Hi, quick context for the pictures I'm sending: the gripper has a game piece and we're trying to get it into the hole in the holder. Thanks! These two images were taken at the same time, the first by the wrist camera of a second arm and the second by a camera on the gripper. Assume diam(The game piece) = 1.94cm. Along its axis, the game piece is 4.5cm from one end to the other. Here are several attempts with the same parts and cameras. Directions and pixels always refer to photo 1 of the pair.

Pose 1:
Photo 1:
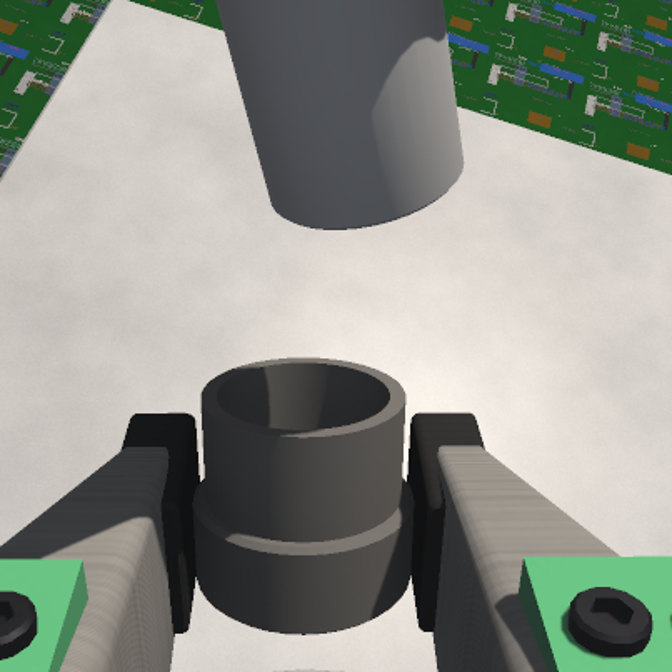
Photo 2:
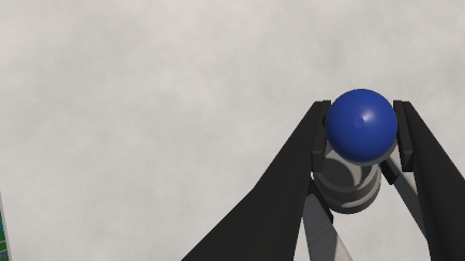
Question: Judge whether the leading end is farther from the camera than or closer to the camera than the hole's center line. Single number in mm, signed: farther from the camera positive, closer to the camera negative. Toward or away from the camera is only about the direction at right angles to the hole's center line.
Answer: -4.3

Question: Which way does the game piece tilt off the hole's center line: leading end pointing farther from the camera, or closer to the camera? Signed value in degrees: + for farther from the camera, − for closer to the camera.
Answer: +16

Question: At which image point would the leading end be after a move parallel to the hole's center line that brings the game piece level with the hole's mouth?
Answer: (361, 409)

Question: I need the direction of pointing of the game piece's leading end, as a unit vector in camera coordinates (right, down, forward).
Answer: [0.21, 0.76, 0.61]

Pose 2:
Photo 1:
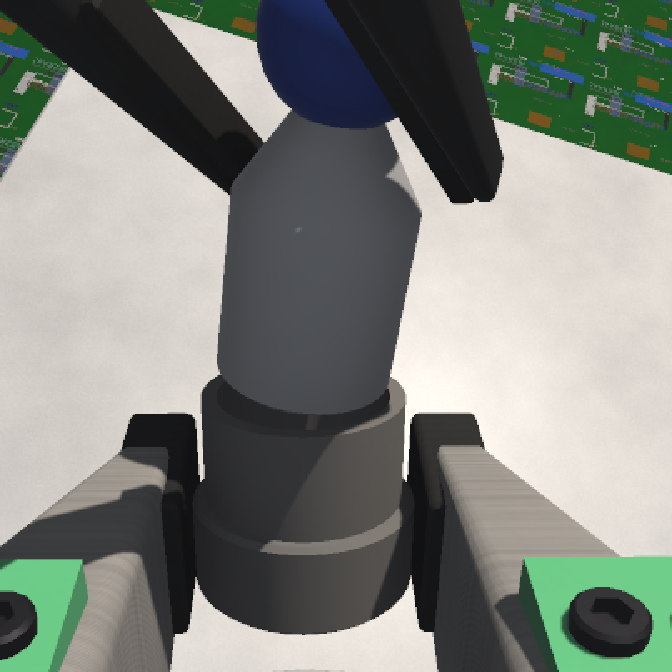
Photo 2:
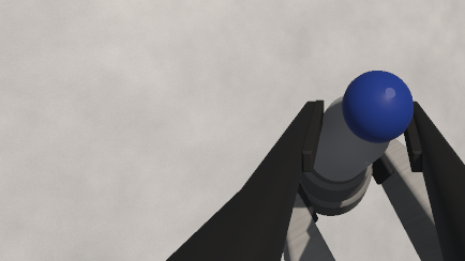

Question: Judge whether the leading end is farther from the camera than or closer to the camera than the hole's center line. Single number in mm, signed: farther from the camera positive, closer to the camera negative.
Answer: 0.0

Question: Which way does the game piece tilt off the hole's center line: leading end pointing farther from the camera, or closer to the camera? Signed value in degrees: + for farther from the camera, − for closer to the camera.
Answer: +9

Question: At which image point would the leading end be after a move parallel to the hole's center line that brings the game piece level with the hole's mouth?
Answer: (303, 393)

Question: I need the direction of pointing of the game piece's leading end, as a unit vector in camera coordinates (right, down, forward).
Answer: [-0.13, 0.84, 0.53]

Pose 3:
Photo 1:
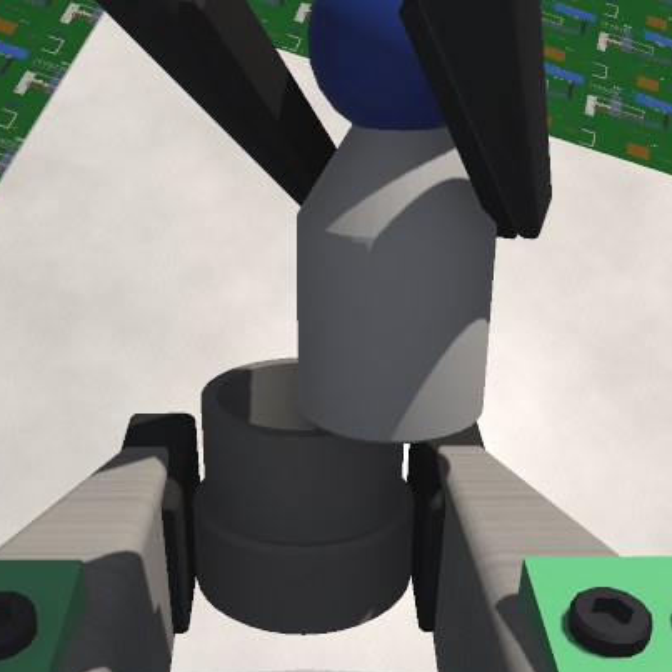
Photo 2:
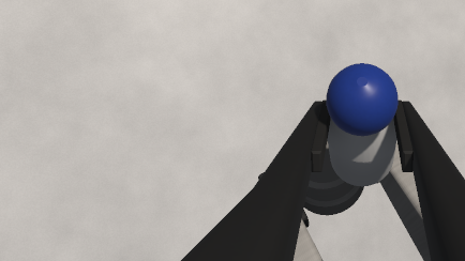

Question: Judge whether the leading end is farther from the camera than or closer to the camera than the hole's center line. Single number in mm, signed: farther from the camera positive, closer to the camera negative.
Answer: -7.4

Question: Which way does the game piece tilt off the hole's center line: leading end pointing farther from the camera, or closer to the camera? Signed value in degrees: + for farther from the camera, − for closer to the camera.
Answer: 0

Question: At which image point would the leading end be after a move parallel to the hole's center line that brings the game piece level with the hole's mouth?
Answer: (389, 421)

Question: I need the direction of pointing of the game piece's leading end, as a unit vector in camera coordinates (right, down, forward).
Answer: [0.00, 0.92, 0.40]

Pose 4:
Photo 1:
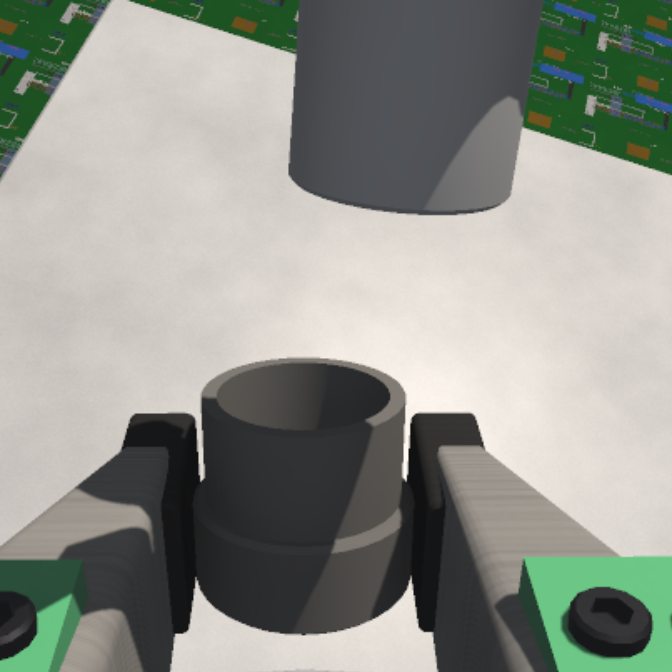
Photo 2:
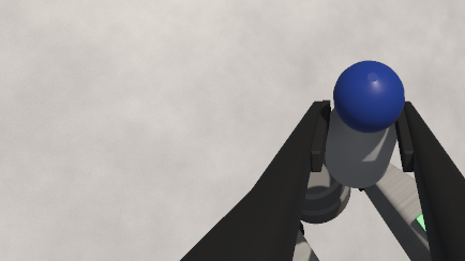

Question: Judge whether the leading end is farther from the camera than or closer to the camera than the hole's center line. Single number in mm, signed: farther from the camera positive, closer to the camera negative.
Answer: -15.5

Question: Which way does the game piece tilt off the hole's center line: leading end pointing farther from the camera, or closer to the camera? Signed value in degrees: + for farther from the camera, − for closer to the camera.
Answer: +3

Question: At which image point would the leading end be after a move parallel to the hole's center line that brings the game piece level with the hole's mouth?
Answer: (388, 455)

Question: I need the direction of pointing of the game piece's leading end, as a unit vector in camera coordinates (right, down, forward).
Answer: [-0.08, 0.89, 0.44]
